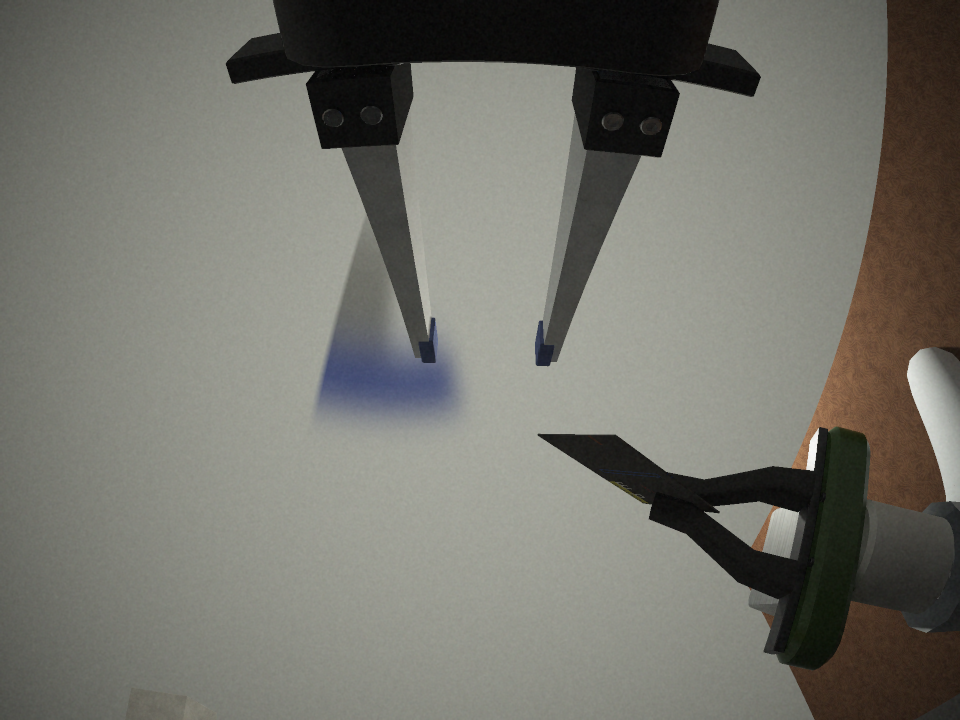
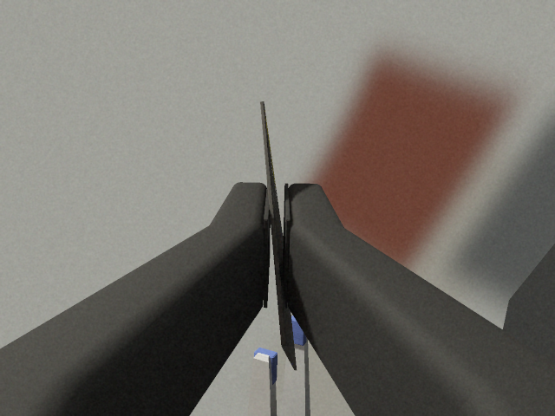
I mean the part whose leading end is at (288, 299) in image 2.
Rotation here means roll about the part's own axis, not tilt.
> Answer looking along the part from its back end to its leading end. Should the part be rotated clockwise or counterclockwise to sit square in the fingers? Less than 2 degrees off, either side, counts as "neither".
Clockwise

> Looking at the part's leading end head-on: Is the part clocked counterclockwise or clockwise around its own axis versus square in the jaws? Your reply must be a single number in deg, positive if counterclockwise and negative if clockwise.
-6.0

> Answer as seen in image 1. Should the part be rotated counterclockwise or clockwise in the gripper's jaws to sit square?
Counterclockwise

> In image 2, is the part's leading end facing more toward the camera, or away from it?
Away

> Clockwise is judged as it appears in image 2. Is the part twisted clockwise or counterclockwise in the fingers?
Counterclockwise

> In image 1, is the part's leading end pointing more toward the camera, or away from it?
Toward
